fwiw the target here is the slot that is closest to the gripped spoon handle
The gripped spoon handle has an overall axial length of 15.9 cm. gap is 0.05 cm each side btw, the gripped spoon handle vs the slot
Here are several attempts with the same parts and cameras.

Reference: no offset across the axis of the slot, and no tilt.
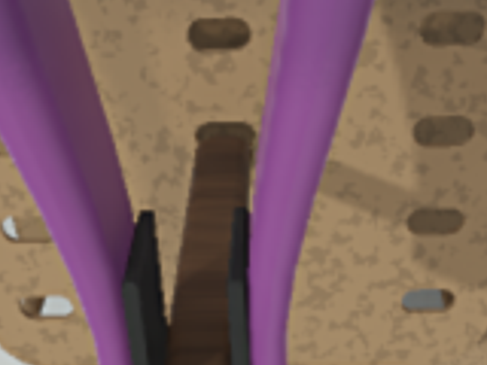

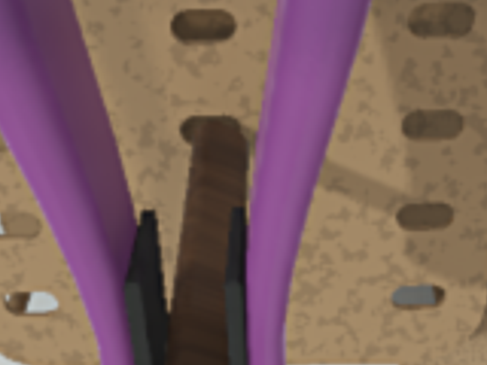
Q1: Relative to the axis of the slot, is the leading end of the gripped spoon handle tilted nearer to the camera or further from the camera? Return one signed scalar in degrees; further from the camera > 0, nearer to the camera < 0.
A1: -1
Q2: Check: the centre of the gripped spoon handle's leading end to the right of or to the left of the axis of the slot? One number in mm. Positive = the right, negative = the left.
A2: 2.2
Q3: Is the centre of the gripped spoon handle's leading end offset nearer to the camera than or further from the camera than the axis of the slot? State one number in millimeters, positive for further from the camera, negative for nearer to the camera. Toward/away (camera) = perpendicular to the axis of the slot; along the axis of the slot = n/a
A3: -0.4
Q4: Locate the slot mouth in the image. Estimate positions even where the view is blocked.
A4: (210, 130)

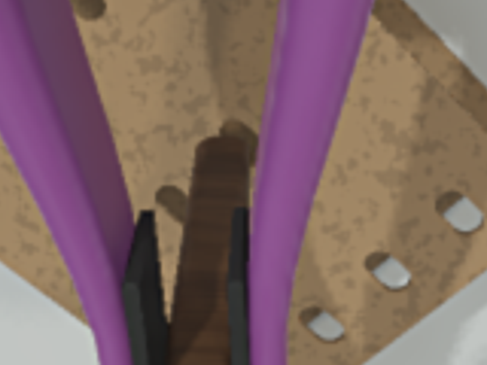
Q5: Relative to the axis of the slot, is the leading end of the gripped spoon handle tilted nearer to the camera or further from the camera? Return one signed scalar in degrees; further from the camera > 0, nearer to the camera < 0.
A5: -1
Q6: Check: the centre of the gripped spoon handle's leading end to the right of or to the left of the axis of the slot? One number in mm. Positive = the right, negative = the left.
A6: -3.7
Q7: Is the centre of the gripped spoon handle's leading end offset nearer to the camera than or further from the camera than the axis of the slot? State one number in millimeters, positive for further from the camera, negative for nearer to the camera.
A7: -2.6
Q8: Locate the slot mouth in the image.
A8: (244, 143)

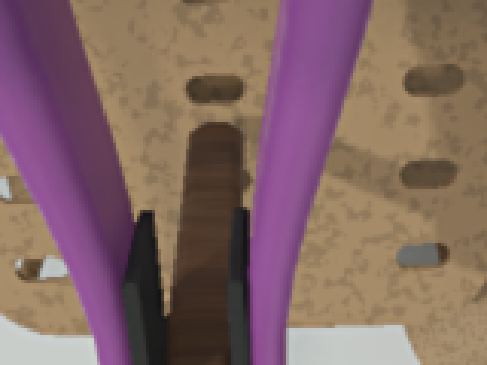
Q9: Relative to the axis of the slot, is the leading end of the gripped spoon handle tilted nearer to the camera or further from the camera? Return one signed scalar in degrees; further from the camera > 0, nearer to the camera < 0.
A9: -2
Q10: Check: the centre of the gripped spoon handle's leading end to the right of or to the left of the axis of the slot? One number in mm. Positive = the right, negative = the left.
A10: 1.2
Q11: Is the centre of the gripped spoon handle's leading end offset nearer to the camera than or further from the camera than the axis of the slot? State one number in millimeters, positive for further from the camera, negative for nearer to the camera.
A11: 3.9
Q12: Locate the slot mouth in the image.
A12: (215, 90)

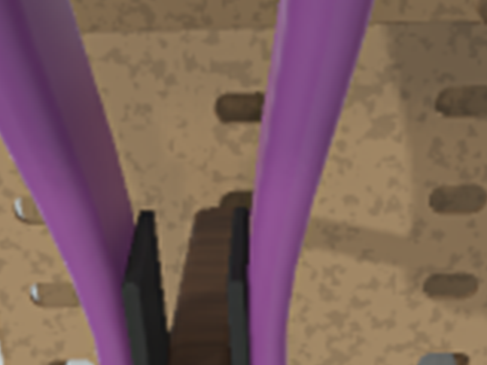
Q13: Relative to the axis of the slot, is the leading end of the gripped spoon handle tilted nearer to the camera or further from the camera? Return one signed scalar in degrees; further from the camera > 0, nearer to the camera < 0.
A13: 8
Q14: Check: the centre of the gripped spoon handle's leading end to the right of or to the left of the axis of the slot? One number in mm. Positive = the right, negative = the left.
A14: -5.3
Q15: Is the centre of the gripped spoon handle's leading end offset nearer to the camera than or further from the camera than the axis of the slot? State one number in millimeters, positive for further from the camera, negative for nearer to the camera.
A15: 2.0
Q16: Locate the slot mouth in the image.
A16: (248, 204)

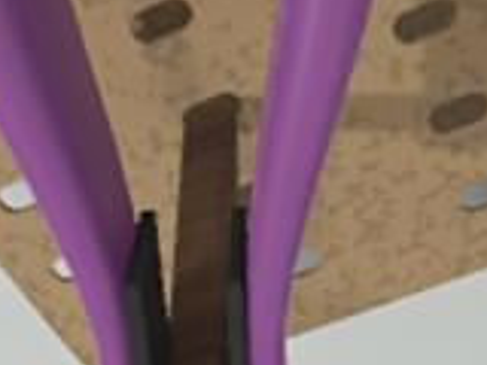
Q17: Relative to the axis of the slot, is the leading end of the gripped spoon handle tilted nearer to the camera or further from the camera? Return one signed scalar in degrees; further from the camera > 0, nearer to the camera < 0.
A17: 0
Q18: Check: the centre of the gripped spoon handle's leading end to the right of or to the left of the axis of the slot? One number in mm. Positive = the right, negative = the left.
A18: -0.3
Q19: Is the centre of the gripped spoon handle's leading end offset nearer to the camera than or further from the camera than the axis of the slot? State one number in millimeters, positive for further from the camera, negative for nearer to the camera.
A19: 0.2
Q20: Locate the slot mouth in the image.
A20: (212, 113)

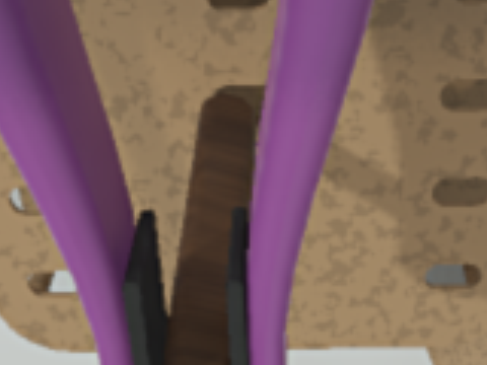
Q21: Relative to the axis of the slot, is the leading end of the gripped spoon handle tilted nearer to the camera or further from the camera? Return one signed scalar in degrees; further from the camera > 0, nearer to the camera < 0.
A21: -7
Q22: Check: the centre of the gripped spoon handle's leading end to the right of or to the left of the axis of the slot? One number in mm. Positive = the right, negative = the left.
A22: -2.4
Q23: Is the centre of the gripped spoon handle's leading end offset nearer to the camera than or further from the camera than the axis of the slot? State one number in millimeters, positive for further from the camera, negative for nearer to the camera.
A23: 0.3
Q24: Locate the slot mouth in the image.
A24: (244, 101)

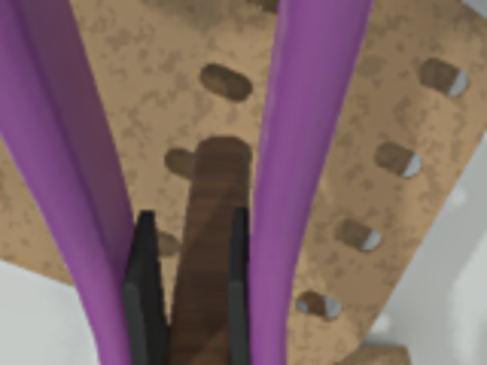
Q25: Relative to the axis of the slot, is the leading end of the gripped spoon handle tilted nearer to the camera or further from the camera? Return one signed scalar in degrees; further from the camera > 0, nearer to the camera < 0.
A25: -8
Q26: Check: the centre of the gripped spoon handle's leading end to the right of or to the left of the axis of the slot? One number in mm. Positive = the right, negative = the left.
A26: -0.9
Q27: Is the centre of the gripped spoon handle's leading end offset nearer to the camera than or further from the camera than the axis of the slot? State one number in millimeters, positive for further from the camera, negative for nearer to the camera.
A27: 4.3
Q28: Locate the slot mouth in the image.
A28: (226, 83)
